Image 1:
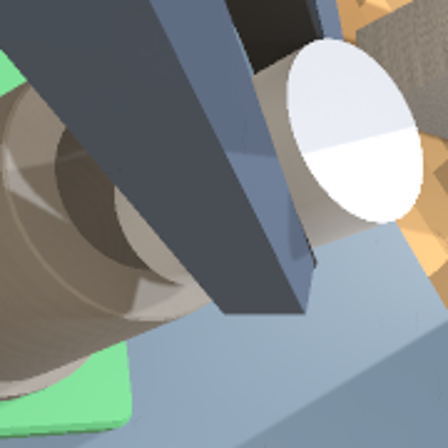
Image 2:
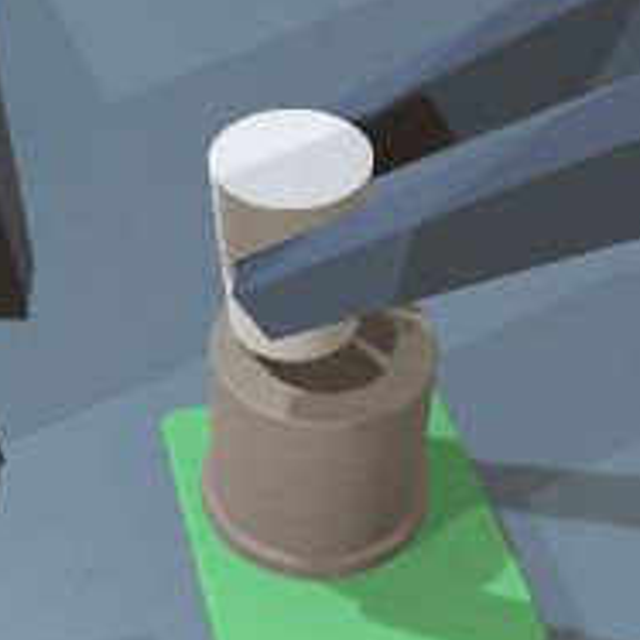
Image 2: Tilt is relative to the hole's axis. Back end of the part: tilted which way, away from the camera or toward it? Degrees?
Toward the camera, 1.5°
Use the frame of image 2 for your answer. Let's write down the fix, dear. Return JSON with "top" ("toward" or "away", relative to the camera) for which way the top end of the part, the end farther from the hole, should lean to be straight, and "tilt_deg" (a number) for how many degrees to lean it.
{"top": "away", "tilt_deg": 1.5}
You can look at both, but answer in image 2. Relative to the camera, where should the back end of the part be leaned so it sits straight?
Away from the camera
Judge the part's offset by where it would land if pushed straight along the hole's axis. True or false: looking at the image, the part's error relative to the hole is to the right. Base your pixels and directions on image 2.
False
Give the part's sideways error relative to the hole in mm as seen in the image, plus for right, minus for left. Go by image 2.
-5 mm
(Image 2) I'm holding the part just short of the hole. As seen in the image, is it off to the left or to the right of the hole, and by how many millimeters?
To the left, 5 mm
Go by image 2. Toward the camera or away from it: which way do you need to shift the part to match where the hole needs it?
Toward
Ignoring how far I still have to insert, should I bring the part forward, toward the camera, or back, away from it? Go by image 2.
I should bring it forward.
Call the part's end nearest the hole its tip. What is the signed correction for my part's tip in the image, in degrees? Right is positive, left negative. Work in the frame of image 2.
-2.8°
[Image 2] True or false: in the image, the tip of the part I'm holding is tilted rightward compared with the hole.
True
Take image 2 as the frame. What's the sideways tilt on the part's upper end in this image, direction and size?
Left, 2.8°
